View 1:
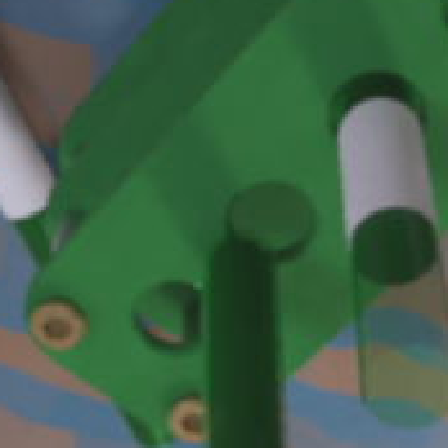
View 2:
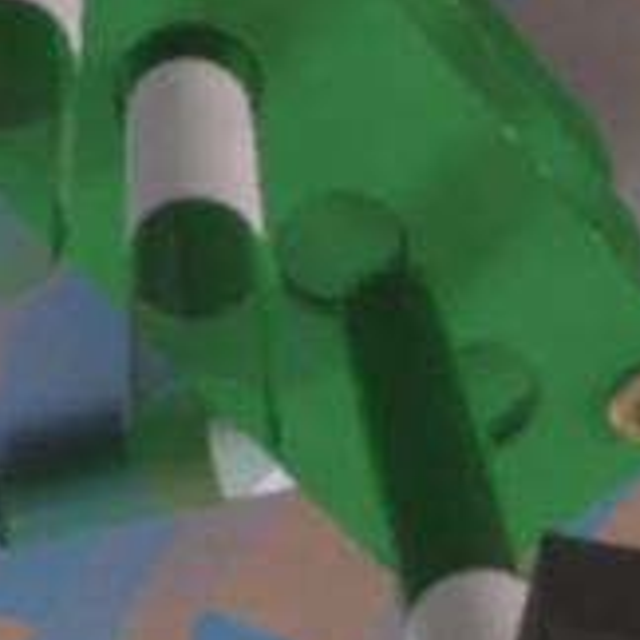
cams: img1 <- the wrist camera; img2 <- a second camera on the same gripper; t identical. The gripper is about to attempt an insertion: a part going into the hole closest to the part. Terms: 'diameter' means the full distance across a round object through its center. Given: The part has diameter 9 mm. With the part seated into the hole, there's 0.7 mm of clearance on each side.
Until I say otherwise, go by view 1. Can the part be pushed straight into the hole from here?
Not yet. Move the part 3.8 mm right and 4.8 mm closer to the camera. Then push it straight in.
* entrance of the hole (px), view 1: (272, 222)
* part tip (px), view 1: (239, 259)
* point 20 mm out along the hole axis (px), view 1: (273, 316)
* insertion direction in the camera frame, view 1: [0.00, -0.63, 0.78]
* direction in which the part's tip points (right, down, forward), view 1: [-0.02, -0.65, 0.76]
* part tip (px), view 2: (389, 305)
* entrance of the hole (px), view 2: (338, 253)
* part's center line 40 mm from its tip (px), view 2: (459, 571)
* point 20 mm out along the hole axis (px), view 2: (357, 376)
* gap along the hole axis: 0.3 mm
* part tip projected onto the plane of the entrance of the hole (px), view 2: (389, 303)
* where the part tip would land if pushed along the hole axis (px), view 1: (239, 258)
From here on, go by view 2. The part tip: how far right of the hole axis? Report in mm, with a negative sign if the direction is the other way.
+3.3
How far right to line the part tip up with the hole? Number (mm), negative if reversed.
-3.3
